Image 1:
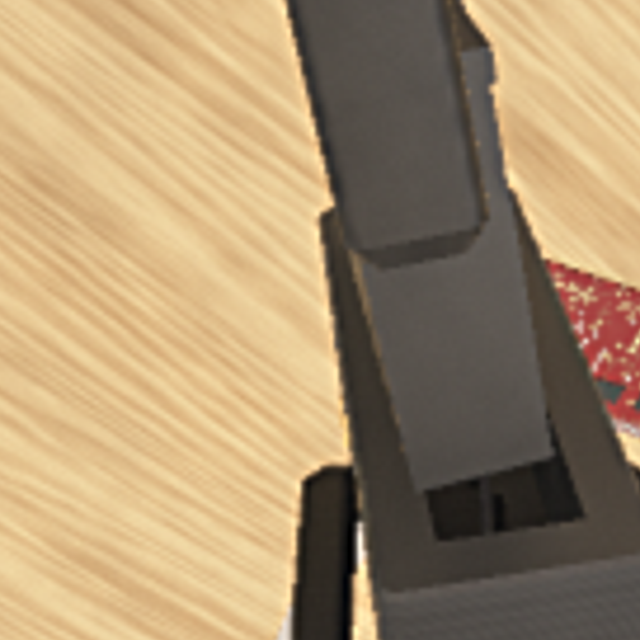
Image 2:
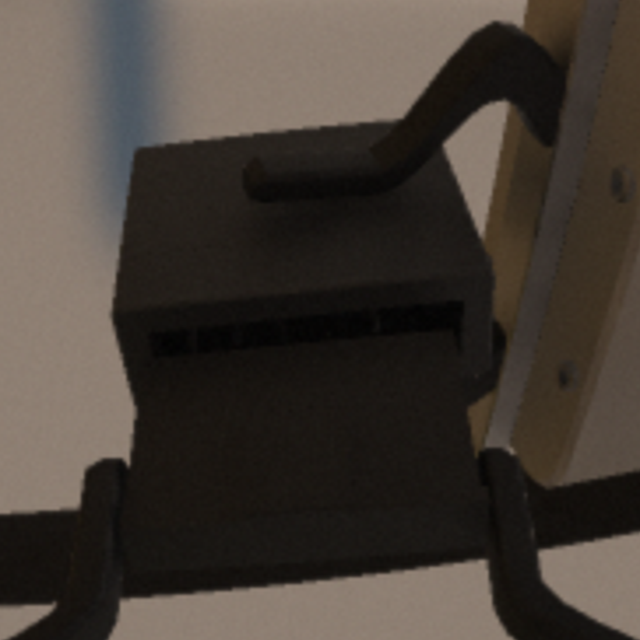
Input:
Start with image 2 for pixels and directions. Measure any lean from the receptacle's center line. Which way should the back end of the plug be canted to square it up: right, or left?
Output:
It should be canted right.

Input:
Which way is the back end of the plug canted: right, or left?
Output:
It's canted left.

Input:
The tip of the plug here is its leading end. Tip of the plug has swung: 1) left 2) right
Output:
2

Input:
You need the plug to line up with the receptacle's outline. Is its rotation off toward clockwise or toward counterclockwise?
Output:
It's off toward counterclockwise.

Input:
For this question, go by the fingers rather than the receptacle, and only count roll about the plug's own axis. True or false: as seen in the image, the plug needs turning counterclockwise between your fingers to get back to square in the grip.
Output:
False

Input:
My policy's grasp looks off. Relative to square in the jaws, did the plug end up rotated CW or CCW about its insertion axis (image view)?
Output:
CCW

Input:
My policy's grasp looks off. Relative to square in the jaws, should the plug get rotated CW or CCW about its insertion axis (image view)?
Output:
CW

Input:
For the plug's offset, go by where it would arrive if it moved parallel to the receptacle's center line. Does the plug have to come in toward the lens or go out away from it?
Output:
in

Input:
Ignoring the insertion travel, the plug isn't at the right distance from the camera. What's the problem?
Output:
It's too far from the camera.

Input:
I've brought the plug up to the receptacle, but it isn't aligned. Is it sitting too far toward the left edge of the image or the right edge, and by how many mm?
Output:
The left edge, 1.4 mm

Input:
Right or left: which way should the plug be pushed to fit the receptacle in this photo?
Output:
It should be pushed to the right.

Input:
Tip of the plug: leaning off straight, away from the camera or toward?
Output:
Toward
